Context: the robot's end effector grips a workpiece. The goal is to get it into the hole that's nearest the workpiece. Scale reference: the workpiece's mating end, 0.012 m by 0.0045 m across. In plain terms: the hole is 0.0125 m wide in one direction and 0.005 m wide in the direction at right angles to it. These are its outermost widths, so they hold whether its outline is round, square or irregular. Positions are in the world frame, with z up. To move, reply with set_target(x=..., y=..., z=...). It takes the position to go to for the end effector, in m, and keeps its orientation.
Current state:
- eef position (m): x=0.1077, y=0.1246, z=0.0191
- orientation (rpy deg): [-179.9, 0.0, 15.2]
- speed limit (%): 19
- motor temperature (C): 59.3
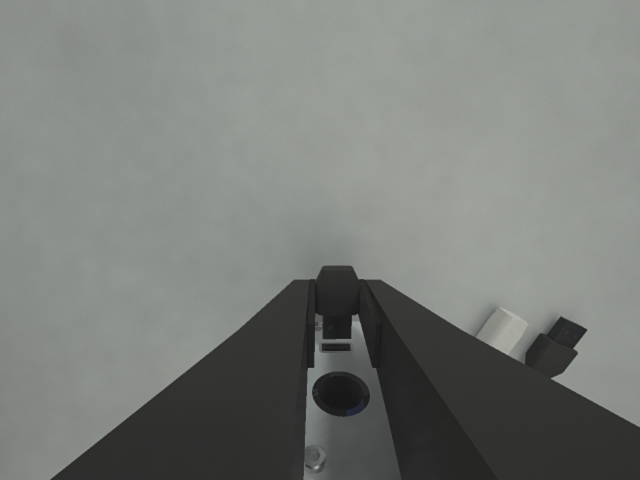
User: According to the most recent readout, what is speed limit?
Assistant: 19%
